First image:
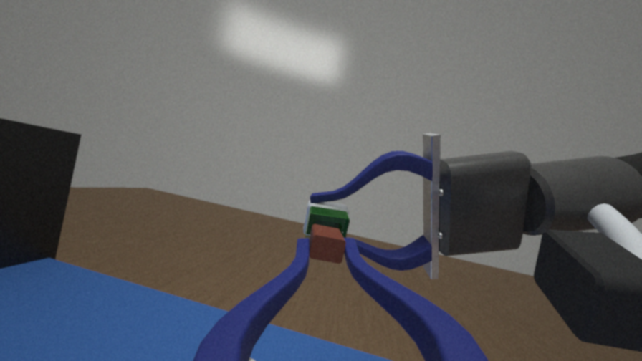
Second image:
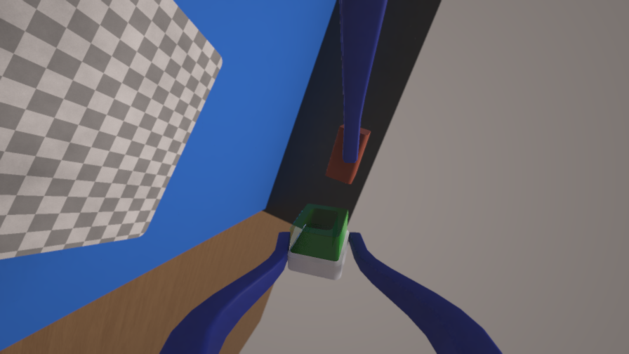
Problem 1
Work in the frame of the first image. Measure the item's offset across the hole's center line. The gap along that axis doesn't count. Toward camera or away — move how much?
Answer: 9 mm away from the camera.
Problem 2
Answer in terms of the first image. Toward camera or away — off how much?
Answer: 9 mm toward the camera.
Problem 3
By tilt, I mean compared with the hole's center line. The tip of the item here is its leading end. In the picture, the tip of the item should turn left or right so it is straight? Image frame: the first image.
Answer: right
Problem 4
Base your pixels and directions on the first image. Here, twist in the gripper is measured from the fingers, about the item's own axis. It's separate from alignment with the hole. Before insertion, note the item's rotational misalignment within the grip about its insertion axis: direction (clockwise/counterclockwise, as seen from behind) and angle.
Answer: Clockwise, 11.7°
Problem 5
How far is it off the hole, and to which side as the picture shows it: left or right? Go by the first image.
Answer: 2 mm to the left
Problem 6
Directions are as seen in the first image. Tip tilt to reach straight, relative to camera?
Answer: 13.6° toward the camera.
